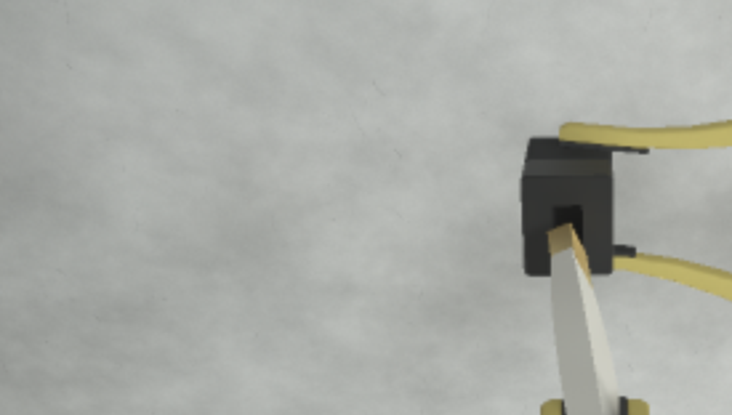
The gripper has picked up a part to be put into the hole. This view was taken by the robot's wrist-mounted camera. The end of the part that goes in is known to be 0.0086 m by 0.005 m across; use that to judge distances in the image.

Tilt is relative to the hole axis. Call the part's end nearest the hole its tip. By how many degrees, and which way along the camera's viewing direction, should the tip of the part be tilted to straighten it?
11° away from the camera
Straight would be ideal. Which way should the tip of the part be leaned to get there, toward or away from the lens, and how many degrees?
Away from the lens, 11°
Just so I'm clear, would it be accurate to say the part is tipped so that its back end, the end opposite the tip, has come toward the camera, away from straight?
No
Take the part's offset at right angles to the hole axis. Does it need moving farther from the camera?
No.
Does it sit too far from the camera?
Yes.
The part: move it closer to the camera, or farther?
Closer
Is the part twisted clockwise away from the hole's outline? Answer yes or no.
No
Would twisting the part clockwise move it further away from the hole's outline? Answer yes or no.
No
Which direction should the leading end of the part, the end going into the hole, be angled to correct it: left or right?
right
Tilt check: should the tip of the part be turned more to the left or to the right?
right
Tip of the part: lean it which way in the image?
Right
